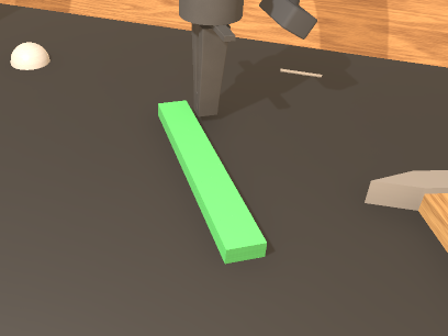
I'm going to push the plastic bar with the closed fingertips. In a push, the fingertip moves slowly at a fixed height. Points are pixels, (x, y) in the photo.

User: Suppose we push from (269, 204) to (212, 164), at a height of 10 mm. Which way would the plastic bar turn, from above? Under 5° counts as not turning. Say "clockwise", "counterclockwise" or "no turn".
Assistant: no turn
